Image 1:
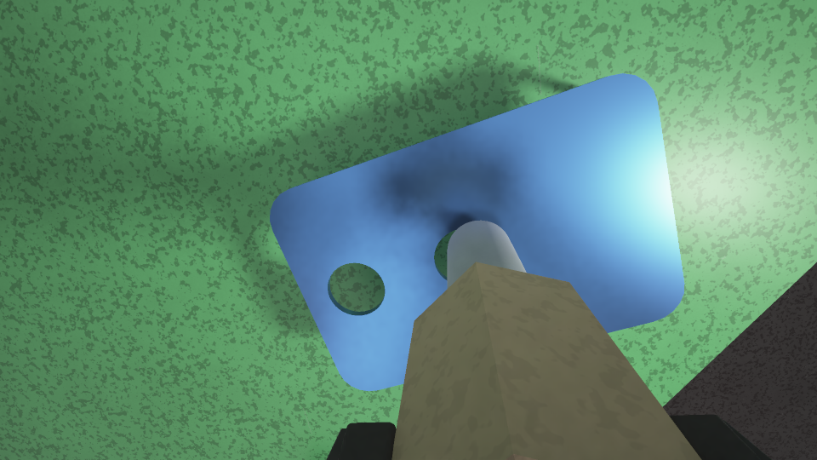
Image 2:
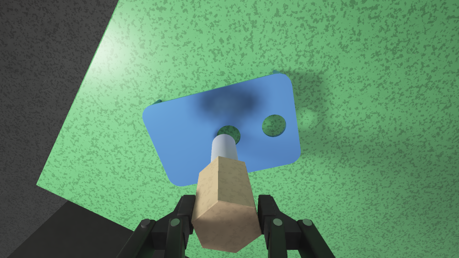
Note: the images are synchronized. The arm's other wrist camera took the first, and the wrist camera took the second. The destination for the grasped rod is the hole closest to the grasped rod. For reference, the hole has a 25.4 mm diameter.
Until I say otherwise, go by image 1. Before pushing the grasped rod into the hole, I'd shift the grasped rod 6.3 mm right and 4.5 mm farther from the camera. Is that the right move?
No. That move goes the wrong way. Swing the grasped rod's back end 3 degrees right, pivoting on its tip. Shift the grasped rod 6.3 mm left and 4.5 mm farther from the camera. Then guide it straight in.
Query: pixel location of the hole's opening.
(464, 257)
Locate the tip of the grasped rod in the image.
(479, 250)
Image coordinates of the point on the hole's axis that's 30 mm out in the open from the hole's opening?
(472, 290)
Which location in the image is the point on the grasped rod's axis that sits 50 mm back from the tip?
(495, 320)
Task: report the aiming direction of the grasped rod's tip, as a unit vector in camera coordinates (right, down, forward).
[0.10, -0.30, 0.95]
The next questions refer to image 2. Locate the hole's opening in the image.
(228, 136)
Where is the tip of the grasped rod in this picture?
(223, 144)
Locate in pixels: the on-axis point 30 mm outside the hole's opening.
(228, 149)
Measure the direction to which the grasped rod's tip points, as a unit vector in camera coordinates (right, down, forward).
[-0.05, -0.37, 0.93]
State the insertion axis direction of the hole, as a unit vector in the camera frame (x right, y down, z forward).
[0.00, -0.37, 0.93]
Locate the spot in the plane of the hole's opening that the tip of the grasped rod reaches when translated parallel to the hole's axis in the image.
(224, 141)
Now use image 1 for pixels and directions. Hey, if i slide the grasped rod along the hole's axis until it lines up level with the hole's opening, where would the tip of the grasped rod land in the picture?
(476, 243)
